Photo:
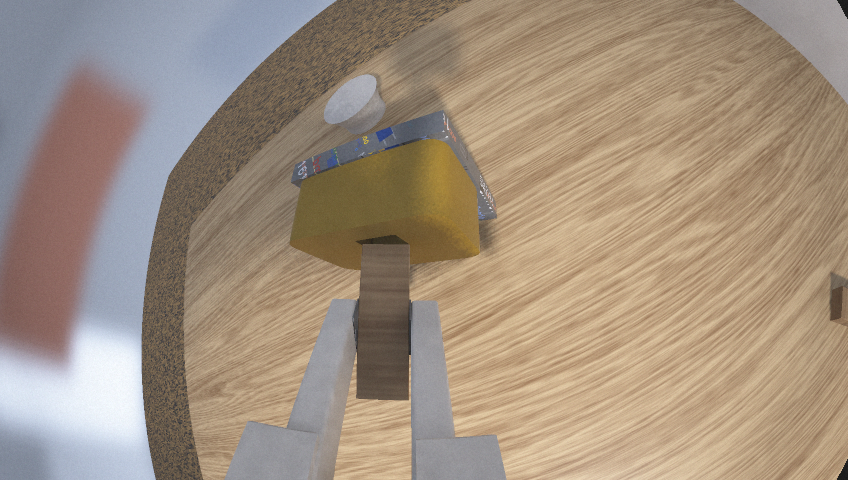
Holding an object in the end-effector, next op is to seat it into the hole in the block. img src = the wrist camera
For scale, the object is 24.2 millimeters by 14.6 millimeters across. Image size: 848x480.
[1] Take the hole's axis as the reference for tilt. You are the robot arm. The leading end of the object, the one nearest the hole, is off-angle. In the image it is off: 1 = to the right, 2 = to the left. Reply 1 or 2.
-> 2

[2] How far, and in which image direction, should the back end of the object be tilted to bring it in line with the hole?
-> 1.6° to the left

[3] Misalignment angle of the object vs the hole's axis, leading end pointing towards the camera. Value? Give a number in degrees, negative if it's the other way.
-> -1.8

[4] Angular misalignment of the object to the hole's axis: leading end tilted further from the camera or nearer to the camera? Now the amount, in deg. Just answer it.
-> further, 1.8°

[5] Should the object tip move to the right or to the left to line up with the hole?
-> left

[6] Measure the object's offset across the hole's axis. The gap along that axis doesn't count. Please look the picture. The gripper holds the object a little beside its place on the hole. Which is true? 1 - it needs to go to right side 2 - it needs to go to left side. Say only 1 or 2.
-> 2

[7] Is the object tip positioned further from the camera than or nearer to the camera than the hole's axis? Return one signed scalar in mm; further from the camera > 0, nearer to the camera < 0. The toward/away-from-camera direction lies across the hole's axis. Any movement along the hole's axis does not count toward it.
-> 0.0

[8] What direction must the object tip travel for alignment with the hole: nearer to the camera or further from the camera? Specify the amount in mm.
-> 0.0 mm

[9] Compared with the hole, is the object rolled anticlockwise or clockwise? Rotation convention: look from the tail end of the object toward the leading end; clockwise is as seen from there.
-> clockwise

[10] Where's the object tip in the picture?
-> (386, 249)

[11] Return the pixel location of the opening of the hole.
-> (382, 242)

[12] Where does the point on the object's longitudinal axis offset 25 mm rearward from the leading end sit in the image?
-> (385, 296)

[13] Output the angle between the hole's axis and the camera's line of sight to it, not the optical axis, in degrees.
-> 70.2°

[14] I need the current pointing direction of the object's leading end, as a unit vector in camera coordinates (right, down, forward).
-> [0.00, -0.92, 0.38]

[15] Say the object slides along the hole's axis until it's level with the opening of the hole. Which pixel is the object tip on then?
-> (387, 243)
